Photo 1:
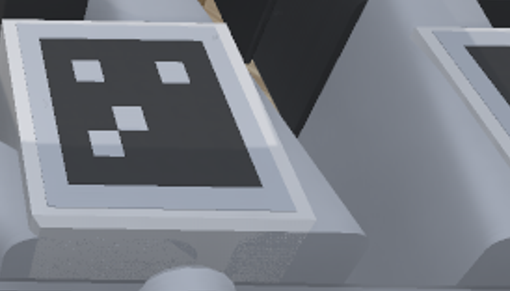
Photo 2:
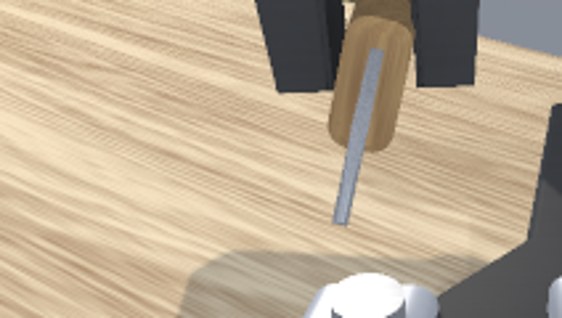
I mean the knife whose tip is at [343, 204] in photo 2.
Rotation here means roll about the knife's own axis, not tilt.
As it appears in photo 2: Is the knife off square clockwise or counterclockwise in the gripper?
clockwise
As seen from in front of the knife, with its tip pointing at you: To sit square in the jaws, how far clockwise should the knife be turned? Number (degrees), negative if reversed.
-16.4
